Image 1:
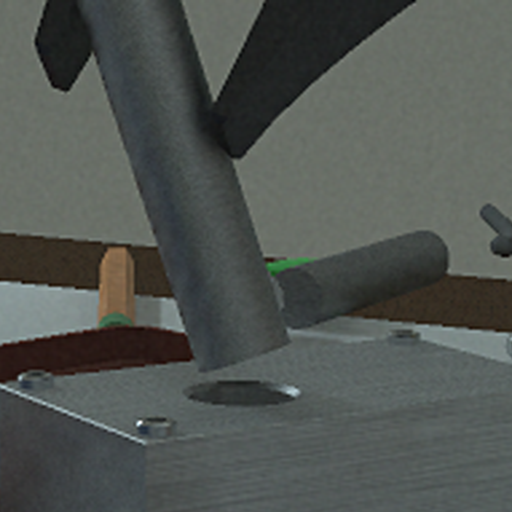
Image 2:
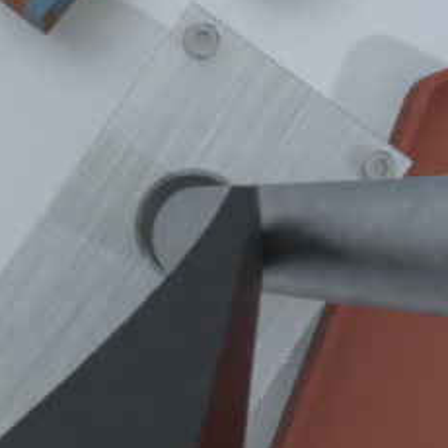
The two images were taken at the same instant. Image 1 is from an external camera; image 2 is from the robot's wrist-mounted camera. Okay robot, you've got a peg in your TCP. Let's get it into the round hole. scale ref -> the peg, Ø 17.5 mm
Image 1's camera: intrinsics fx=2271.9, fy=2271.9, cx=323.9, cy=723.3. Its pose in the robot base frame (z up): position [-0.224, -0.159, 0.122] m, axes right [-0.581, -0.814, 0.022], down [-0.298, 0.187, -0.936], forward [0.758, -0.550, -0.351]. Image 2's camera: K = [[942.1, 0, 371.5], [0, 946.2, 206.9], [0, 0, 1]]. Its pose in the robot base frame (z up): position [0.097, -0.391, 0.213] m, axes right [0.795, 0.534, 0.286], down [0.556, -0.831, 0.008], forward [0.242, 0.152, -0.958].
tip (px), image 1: (244, 357)
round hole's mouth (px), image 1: (242, 393)
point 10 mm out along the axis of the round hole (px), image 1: (242, 338)
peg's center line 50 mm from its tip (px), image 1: (156, 84)
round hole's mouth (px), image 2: (193, 226)
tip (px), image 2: (198, 235)
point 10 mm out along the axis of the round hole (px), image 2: (199, 228)
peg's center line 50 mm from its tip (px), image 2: (360, 242)
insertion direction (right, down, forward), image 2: [-0.29, -0.01, 0.96]
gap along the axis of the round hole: 6.2 mm
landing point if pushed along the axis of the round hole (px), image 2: (194, 234)
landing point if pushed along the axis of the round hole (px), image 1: (244, 391)

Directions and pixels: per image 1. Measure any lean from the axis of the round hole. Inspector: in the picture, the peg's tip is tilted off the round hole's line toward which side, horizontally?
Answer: Right

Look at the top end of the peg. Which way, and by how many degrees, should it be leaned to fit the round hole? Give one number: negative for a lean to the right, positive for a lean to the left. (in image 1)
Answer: -19°

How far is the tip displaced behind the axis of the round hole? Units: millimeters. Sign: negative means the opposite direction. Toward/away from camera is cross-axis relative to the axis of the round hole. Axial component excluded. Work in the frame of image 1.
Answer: 1.4

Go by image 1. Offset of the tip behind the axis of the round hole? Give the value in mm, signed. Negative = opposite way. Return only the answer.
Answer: 1.4

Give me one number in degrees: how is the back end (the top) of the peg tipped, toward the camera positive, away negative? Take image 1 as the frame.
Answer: -7°

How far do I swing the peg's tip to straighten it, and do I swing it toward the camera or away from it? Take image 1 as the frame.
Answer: 7°, away from the camera
